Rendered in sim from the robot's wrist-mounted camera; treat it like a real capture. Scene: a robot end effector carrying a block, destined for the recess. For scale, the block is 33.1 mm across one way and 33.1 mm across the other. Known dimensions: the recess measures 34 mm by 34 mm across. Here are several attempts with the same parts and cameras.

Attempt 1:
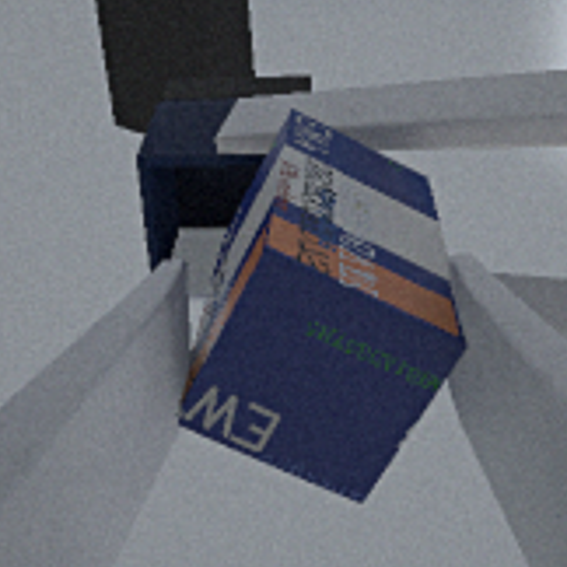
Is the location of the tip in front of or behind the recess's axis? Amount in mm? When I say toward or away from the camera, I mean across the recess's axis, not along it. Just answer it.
In front, 15 mm

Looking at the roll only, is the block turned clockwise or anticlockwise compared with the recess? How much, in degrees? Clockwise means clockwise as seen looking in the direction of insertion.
Clockwise, 29 degrees

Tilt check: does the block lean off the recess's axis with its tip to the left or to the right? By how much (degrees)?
Right, 1 degree

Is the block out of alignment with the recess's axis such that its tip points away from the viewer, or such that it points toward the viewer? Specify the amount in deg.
Away, 7 degrees

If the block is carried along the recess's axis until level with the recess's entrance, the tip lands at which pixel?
[325, 184]

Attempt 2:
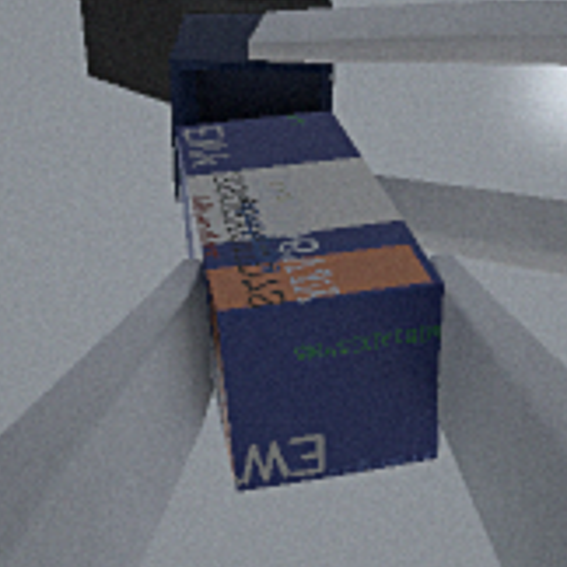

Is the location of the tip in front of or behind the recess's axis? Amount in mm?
In front, 2 mm

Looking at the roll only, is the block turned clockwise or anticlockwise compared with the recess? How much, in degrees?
Anticlockwise, 3 degrees

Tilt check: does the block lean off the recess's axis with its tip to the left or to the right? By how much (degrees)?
Left, 11 degrees

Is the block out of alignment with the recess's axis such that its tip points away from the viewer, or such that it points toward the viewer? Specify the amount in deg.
Away, 6 degrees

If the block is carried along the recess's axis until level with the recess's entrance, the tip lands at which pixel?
[265, 130]

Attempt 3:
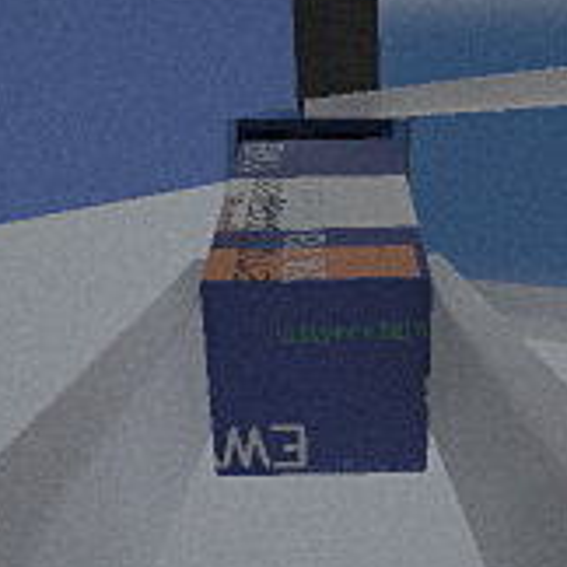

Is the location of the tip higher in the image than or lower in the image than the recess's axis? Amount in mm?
0 mm

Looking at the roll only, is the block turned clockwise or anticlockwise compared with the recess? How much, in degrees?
0 degrees

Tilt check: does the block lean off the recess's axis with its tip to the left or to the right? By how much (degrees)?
Left, 9 degrees

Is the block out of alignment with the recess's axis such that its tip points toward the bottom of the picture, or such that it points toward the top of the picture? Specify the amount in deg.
Up, 11 degrees

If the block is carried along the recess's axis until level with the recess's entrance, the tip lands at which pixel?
[327, 206]

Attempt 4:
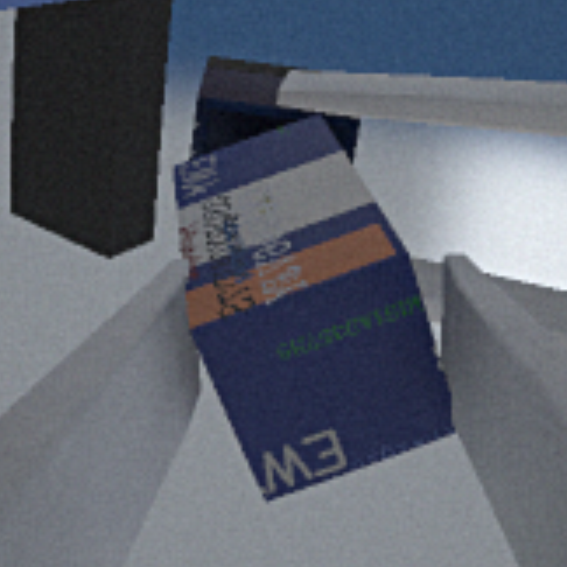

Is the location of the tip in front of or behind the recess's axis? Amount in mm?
In front, 3 mm

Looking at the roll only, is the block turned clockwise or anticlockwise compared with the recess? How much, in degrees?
Anticlockwise, 26 degrees

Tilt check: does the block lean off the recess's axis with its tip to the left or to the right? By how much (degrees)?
Left, 7 degrees

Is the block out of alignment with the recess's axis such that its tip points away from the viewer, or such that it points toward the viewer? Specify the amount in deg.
Toward, 1 degree

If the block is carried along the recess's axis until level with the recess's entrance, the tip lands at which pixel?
[269, 175]

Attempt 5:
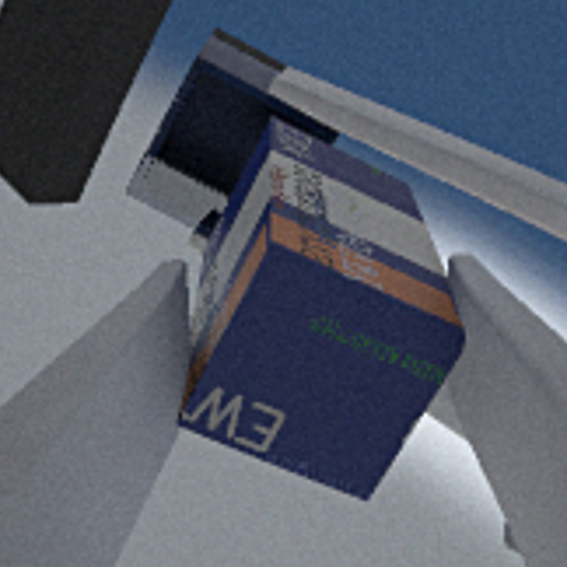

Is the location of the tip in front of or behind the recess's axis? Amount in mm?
Behind, 2 mm

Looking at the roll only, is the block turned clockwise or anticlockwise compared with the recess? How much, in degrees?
Anticlockwise, 2 degrees

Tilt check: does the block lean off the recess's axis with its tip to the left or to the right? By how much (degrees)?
Left, 2 degrees

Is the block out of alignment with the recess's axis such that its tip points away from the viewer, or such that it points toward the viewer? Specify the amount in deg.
0 degrees

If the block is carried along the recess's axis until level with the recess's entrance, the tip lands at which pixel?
[306, 183]
